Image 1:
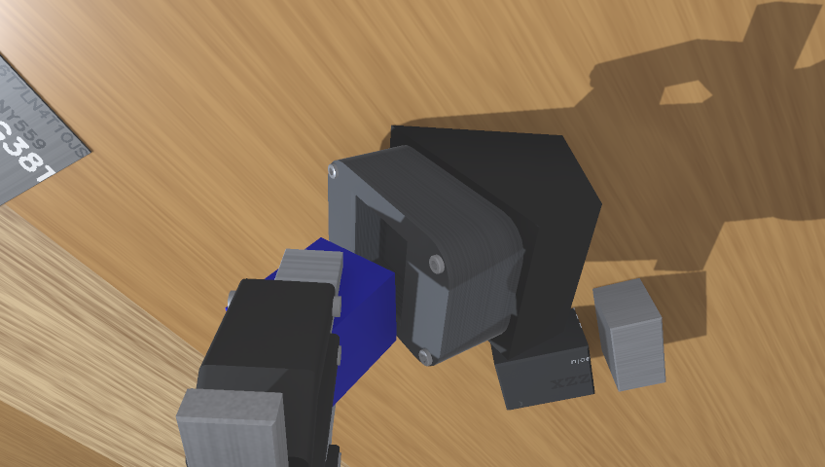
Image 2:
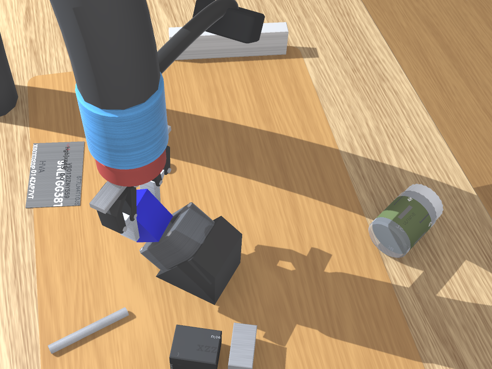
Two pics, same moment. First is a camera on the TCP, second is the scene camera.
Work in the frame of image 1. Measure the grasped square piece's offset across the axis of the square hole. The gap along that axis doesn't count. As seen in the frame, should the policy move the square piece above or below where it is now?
Above
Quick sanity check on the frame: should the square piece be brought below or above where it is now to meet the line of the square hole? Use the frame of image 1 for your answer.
Above
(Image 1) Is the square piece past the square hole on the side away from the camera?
Yes
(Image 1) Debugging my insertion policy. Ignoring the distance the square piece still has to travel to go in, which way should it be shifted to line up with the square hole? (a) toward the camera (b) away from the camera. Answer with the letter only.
a
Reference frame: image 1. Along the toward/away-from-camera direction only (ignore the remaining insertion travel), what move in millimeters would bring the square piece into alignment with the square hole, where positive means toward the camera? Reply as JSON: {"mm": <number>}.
{"mm": 3.2}
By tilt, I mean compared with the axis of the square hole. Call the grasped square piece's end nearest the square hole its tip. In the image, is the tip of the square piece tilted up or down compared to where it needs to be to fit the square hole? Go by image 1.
up
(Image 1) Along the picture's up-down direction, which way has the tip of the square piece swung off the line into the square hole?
Upward
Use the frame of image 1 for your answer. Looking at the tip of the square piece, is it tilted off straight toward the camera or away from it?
Away
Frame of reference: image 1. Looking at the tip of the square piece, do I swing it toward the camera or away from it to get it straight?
Toward
